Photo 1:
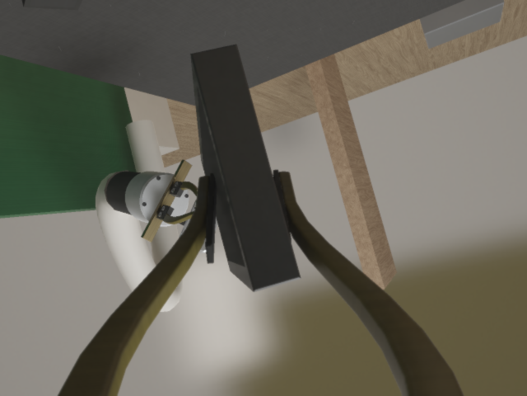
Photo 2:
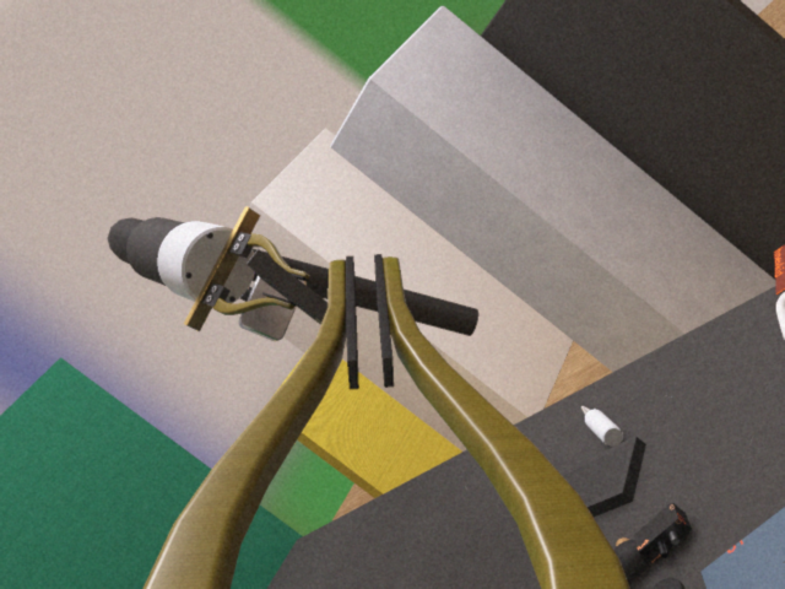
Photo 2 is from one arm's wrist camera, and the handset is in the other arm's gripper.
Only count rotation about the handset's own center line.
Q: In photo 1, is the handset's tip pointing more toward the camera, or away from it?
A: Away
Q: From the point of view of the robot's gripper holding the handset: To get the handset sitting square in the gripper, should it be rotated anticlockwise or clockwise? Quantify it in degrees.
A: 11.6 degrees clockwise
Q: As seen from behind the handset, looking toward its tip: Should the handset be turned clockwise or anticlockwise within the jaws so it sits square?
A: Clockwise
